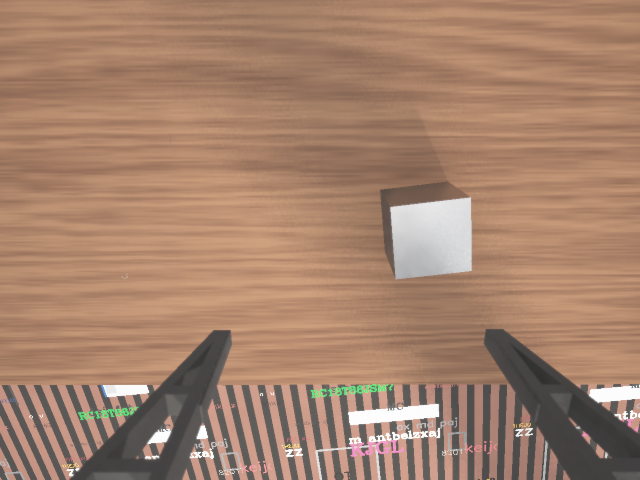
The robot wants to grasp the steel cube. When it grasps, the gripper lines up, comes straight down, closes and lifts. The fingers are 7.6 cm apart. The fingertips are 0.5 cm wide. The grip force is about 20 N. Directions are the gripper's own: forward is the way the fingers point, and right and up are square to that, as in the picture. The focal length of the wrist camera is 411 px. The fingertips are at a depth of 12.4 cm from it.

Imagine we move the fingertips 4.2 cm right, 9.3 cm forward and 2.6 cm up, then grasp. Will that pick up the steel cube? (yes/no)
no
